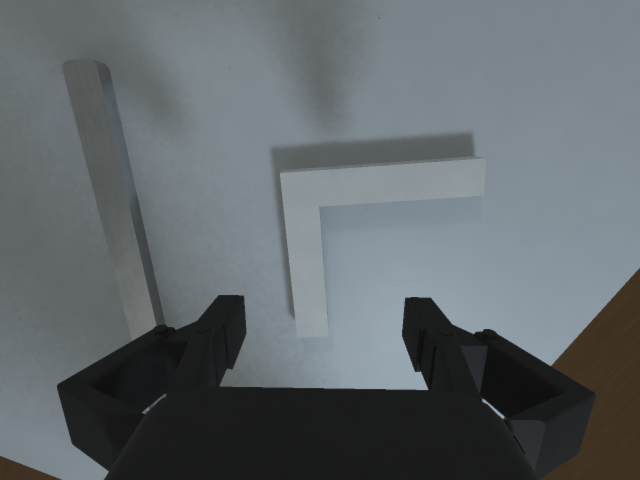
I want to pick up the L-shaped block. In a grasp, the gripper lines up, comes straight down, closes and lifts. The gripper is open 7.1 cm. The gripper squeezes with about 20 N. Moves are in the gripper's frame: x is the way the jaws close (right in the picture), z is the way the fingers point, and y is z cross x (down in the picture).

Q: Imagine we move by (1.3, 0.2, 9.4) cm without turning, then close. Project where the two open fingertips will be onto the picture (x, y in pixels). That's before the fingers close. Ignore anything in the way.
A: (293, 249) and (393, 251)

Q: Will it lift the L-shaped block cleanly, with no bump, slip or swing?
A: No

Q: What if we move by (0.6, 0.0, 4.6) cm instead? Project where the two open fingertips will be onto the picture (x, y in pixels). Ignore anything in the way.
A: (273, 274) and (396, 275)

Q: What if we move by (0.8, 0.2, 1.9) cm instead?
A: (270, 298) and (411, 300)
